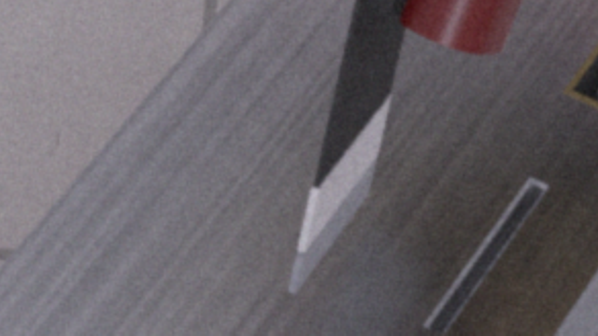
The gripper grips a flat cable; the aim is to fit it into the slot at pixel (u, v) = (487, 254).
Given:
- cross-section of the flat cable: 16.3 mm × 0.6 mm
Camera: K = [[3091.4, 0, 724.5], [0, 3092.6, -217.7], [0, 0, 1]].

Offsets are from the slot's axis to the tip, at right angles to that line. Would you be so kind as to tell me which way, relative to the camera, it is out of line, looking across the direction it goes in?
Toward the camera

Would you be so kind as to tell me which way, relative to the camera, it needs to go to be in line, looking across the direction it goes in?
Away from the camera

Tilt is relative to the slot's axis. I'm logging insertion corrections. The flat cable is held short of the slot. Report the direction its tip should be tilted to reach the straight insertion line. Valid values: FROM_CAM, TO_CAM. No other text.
FROM_CAM

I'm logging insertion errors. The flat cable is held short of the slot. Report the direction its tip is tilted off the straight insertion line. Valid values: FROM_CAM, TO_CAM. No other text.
TO_CAM

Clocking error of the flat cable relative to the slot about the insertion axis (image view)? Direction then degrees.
CCW 9 deg

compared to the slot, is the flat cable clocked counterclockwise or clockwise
counterclockwise

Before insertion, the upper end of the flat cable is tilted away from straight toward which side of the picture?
Right

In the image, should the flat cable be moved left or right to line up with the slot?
Right

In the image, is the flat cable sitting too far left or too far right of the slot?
Left
